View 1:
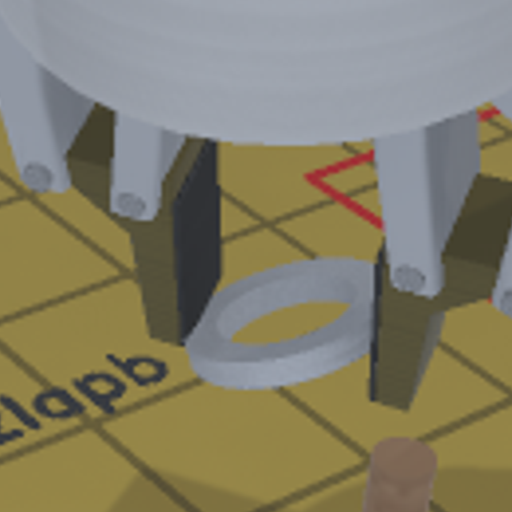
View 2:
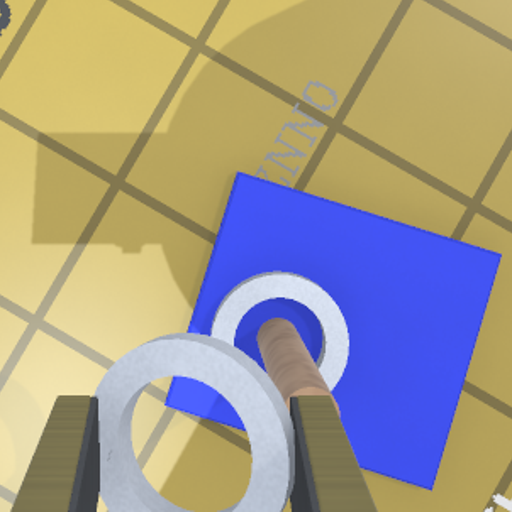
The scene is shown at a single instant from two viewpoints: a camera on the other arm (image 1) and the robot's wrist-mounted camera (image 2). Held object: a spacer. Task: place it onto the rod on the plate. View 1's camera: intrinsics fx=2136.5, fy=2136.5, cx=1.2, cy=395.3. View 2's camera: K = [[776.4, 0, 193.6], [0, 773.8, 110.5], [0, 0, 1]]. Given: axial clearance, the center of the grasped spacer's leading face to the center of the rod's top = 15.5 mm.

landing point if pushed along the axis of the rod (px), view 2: x=194, y=406
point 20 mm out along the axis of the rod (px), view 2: x=330, y=462
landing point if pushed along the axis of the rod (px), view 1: x=283, y=414
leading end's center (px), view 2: x=194, y=439
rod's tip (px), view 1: x=404, y=456
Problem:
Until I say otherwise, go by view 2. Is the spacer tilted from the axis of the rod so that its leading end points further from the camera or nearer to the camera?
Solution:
further
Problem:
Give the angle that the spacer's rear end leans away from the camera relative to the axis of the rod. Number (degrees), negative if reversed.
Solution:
-6
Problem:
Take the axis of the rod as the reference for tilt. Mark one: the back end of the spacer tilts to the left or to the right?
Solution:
left
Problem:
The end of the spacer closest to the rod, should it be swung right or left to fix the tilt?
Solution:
It should be swung left.
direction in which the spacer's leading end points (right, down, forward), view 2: [0.37, 0.05, 0.93]
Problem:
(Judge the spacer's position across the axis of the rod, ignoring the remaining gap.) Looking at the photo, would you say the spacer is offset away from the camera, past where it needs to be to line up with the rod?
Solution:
No
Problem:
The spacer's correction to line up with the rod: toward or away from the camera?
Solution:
Away
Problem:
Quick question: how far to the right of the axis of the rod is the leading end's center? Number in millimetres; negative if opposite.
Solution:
-19.9
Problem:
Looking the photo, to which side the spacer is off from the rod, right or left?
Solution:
Left
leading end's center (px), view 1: x=293, y=335
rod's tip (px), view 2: x=311, y=416
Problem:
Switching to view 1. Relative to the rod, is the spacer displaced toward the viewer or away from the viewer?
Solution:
Away from the viewer
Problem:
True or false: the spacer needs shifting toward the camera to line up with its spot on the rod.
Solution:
True
